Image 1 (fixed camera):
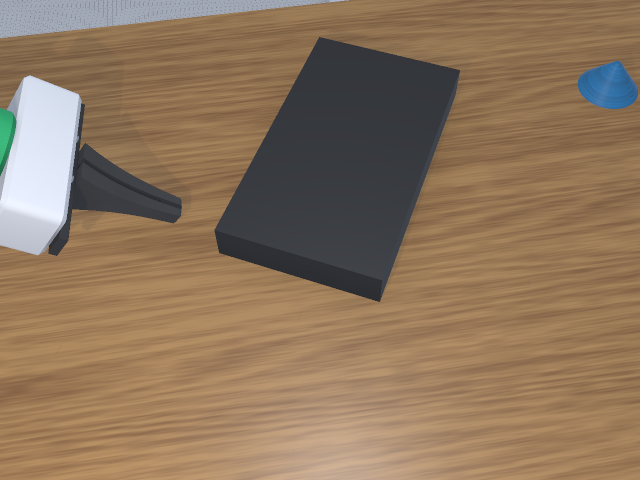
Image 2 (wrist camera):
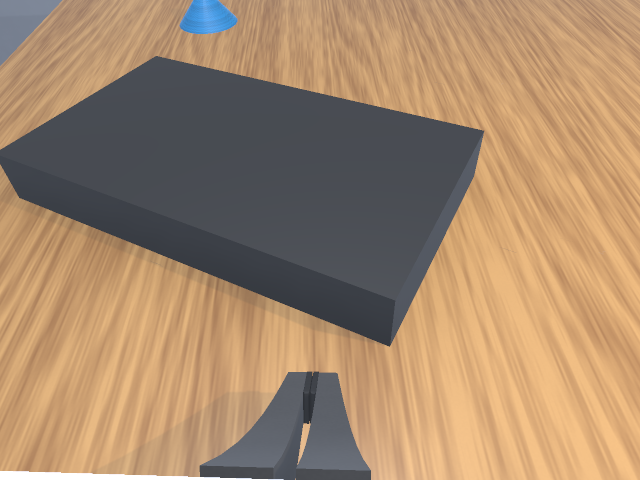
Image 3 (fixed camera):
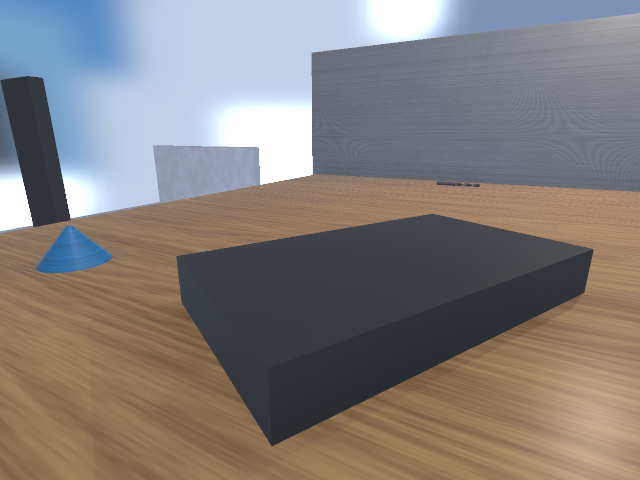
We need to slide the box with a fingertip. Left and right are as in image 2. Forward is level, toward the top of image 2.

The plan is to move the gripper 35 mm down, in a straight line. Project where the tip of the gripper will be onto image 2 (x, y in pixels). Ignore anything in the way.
(316, 434)

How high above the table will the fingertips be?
-19 mm

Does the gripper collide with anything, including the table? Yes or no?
Yes
